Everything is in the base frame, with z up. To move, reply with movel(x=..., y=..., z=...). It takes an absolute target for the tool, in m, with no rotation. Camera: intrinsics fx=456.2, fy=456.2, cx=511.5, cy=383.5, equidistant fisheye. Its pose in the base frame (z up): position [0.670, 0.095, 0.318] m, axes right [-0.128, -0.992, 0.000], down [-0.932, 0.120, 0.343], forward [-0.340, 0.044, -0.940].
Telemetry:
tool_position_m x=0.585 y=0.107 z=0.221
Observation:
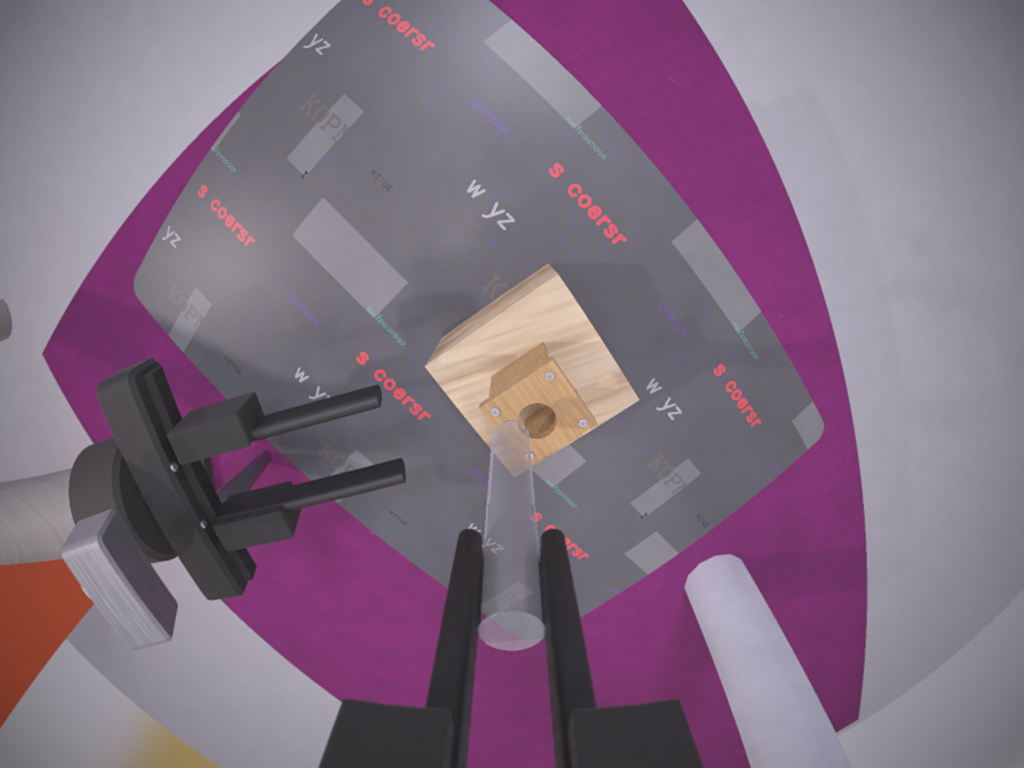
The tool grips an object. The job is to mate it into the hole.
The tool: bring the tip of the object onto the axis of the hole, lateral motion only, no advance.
movel(x=0.579, y=0.095, z=0.221)

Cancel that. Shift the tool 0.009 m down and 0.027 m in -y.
movel(x=0.585, y=0.080, z=0.212)
